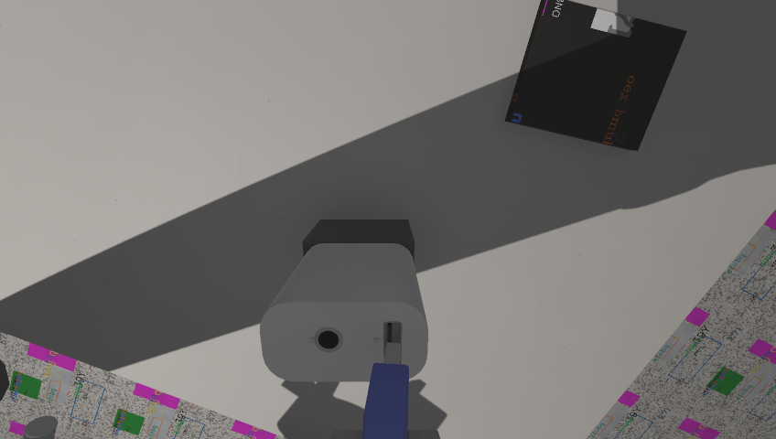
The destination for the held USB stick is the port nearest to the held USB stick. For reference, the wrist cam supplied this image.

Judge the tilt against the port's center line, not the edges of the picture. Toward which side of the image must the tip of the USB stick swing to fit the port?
Left
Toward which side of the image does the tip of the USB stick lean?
Right
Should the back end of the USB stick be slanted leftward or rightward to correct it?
It should be slanted rightward.
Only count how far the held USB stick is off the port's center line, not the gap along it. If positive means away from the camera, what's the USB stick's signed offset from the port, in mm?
+0.7 mm
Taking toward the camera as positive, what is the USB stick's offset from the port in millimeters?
-0.7 mm
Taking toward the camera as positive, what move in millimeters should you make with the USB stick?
0.7 mm
